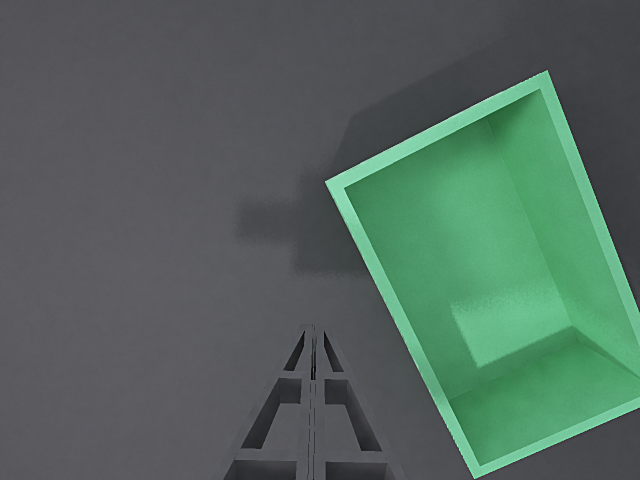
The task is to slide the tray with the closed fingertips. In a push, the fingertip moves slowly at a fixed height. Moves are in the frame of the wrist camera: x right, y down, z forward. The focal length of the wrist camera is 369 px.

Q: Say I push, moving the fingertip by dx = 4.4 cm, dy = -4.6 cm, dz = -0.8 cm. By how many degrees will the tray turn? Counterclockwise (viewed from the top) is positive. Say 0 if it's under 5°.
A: -27

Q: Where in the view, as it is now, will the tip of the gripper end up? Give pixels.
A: (439, 203)

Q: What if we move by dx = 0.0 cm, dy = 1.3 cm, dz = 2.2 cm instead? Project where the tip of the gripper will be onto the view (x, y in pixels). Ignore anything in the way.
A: (315, 348)

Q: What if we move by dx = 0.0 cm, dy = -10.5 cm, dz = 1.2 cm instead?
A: (314, 62)
